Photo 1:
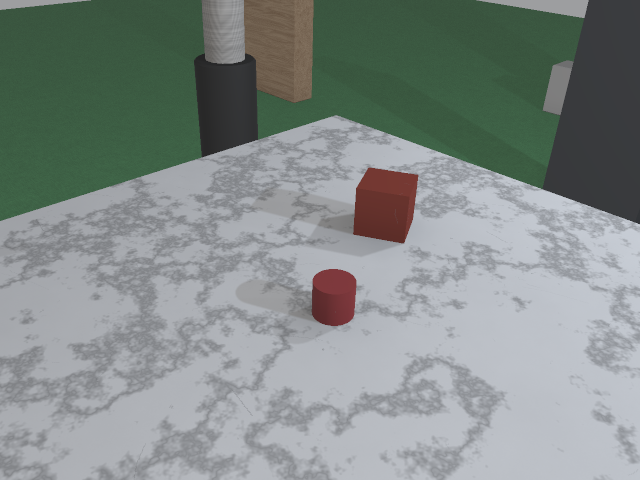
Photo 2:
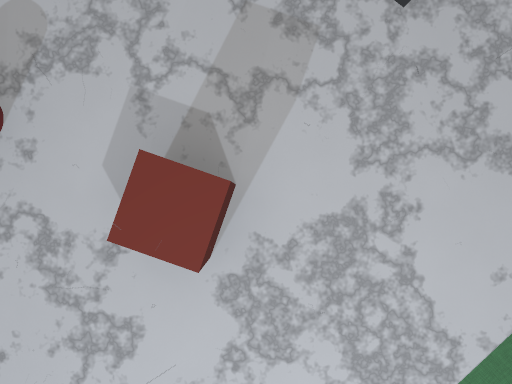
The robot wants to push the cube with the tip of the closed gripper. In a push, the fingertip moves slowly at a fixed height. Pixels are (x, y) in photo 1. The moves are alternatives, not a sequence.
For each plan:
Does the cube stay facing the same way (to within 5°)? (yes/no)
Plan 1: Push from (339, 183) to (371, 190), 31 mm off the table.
yes
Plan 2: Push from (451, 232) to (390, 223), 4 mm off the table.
yes
